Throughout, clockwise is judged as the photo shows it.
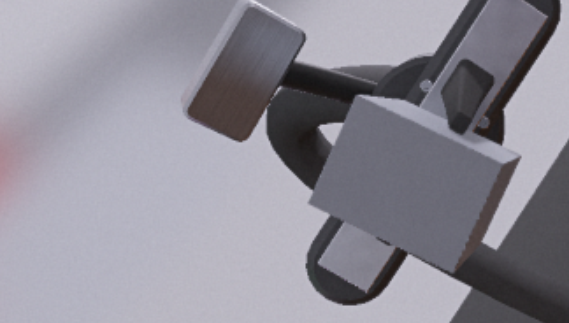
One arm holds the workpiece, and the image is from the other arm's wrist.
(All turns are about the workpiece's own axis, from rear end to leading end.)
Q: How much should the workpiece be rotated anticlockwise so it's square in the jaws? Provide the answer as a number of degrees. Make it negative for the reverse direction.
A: -9

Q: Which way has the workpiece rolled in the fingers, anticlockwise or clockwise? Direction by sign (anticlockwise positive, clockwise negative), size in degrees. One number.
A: 9

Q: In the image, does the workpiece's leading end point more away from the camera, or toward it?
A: Toward
